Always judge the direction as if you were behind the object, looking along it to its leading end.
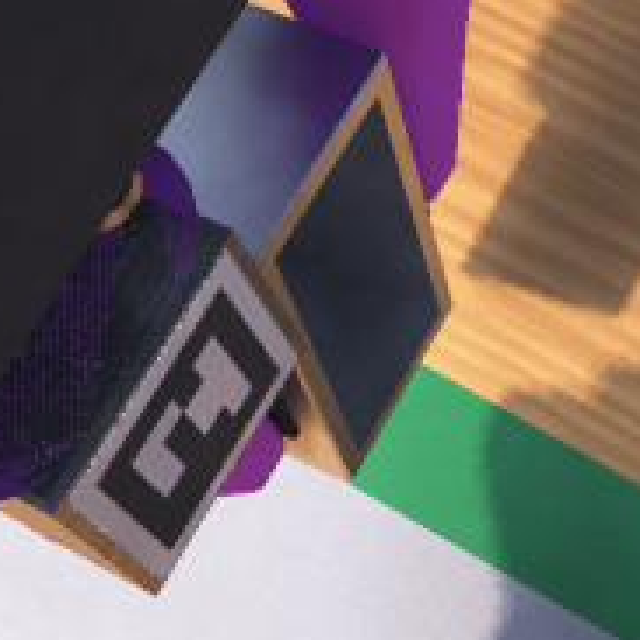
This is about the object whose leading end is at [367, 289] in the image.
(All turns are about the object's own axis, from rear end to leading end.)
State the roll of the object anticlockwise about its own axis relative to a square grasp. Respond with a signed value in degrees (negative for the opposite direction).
5
